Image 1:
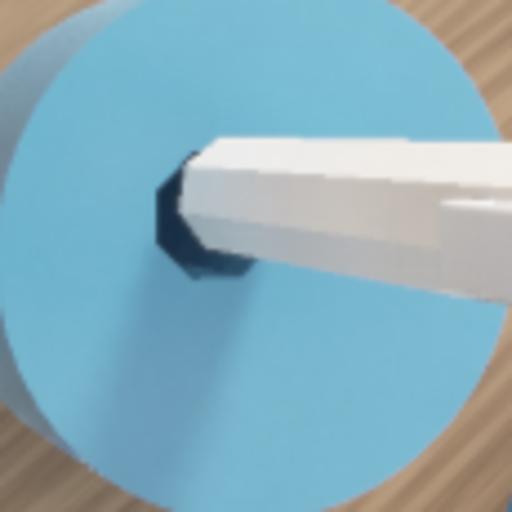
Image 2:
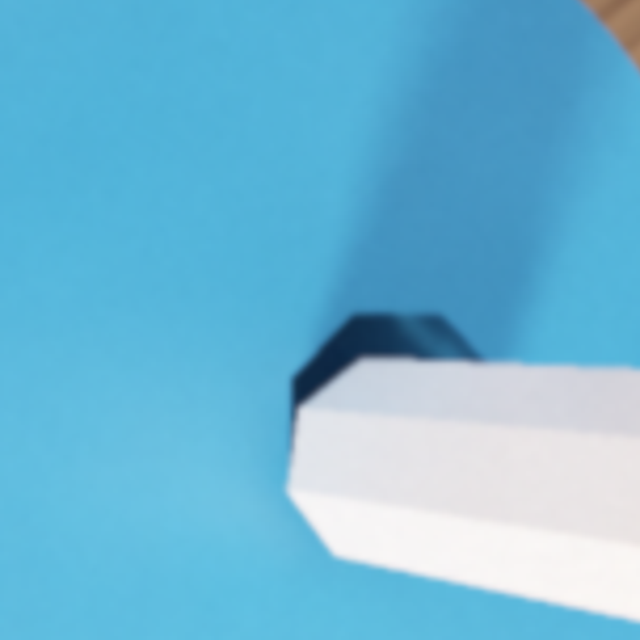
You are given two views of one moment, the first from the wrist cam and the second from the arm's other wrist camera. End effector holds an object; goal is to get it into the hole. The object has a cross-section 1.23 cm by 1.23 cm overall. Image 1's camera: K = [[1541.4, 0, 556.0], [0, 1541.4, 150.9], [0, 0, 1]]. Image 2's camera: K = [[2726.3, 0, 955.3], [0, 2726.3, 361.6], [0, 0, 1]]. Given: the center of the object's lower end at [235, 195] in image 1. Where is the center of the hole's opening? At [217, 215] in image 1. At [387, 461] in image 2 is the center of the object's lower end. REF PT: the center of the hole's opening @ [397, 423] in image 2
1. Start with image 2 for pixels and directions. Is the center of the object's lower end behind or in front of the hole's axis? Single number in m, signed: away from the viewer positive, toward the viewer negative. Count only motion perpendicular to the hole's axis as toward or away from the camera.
-0.0011
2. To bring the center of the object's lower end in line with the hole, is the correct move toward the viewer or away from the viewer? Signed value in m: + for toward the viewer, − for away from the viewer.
-0.0011
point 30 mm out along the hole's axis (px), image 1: [329, 230]
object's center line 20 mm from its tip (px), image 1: [308, 203]
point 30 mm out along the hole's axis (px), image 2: [600, 442]
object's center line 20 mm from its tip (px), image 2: [517, 477]
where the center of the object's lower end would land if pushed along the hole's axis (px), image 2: [377, 459]
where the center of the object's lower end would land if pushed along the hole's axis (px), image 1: [229, 194]
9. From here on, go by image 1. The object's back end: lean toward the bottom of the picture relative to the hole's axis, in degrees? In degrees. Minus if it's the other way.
0
